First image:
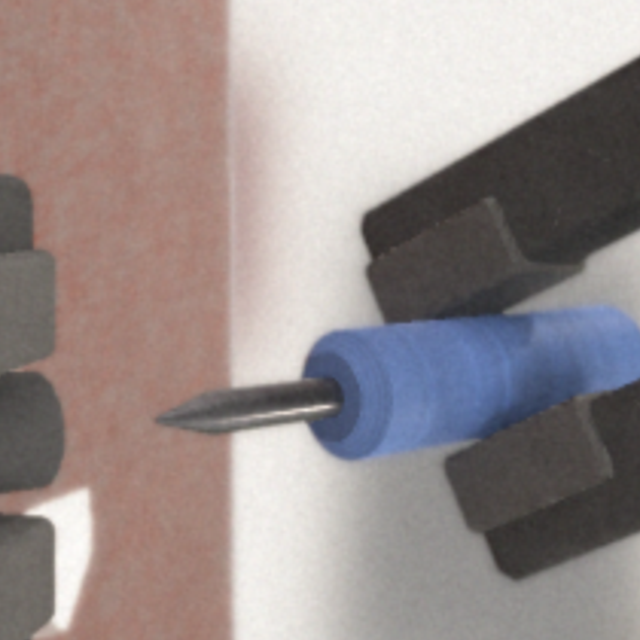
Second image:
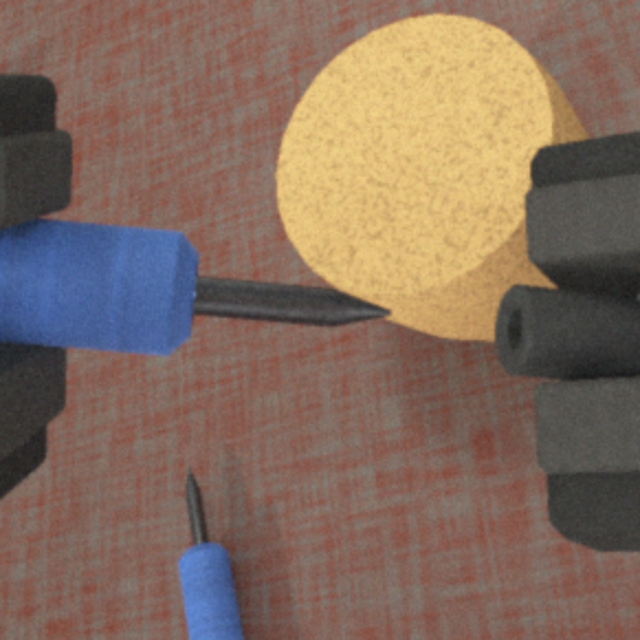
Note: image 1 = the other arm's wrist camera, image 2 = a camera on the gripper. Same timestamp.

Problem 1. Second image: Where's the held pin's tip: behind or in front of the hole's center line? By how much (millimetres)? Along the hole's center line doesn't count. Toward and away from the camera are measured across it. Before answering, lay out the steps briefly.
The second image: tip at [390, 313], hole at [510, 328]
The first image: tip at [155, 420], hole at [42, 428]
Let g be the gap along the axis, d the offset away from the second image's camera, and s the offset downward in the second image
s ≈ -0.1 mm
In the second image it looks 12.0 mm out along the axis: 0.92 g + 0.39 d = 12.0
In the first image it looks 9.2 mm out along the axis: 0.91 g - 0.41 d - 0.03 s = 9.2
Solving: g = 11.6 mm, d = 3.4 mm
Final answer: 3.4 mm behind
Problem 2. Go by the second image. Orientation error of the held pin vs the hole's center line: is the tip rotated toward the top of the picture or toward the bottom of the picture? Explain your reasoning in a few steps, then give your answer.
Tip at [390, 313]
30 mm back along its center line: [94, 285]
If it were straight, that would be at [94, 277]
The difference has a component of 8.3 px toward the bottom of the picture
At about 10.39 px/mm, that's 8.3 / 10.39 = 0.8 mm
Its rear end leans asin(0.8 / 30) = 2° that way, so its tip points toward the top of the picture
Final answer: up
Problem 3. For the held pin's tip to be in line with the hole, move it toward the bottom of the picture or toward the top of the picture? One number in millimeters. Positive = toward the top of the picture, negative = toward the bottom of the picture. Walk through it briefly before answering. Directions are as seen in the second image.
Tip at [390, 313], hole at [510, 328]
Gap along the axis ≈ 11.6 mm
Pushed straight in, it lands at [497, 325]
Its miss has a component of 1.0 px toward the top of the picture
Scale that way ≈ 10.03 px/mm
Offset = 1.0 / 10.03 = 0.1 mm
Final answer: -0.1
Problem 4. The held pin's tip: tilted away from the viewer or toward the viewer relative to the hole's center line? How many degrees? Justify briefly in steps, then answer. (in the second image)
If it were straight, the held pin would be seen about 73° from end-on
It's seen about 81° from end-on
Its rear end leans 81 - 73 = 8° away from the viewer, so its tip points toward the viewer
Final answer: 8° toward
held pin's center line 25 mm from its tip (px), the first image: [367, 391]
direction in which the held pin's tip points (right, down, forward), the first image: [-0.72, 0.01, -0.70]
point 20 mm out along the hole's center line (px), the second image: [318, 305]
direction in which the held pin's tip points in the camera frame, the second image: [0.99, 0.10, 0.05]
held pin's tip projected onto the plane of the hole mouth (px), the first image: [24, 435]
